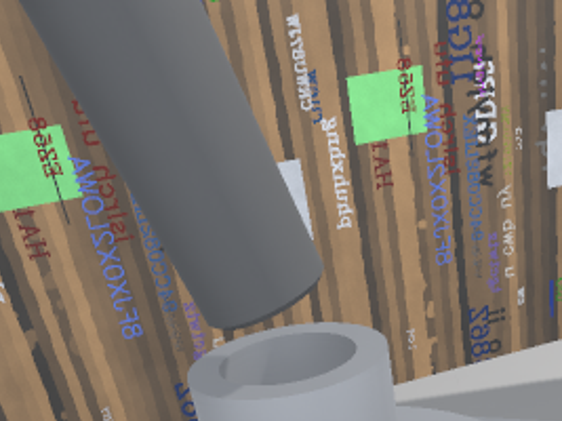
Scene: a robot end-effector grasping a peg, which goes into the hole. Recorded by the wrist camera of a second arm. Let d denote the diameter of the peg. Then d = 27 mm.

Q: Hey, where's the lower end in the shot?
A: x=267, y=299

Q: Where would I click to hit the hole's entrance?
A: x=287, y=357

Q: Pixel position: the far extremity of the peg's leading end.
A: x=264, y=282

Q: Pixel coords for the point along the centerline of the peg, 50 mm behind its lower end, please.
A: x=132, y=39

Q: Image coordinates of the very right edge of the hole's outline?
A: x=355, y=344

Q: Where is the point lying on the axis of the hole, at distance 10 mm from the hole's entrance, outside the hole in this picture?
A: x=278, y=312

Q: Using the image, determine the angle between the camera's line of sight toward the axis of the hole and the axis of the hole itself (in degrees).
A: 71 degrees

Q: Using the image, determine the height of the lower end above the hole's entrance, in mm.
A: 13.1 mm

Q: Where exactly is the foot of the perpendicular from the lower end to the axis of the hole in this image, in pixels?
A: x=275, y=297

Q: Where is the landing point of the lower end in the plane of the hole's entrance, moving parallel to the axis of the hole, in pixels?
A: x=280, y=358

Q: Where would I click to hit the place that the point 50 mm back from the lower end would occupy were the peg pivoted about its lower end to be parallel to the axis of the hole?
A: x=208, y=15

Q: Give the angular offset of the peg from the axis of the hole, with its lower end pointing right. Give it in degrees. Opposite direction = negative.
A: 16

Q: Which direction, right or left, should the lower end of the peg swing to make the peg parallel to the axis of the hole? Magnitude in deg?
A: left, 16 degrees

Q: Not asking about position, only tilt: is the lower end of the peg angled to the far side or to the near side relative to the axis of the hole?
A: far side

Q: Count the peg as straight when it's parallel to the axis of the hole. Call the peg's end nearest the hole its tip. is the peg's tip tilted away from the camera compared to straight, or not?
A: yes

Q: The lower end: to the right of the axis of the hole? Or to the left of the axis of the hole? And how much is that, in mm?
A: left, 1.6 mm

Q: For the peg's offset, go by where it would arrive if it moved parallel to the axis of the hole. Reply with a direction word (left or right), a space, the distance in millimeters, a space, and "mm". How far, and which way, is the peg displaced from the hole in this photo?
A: left 1.6 mm
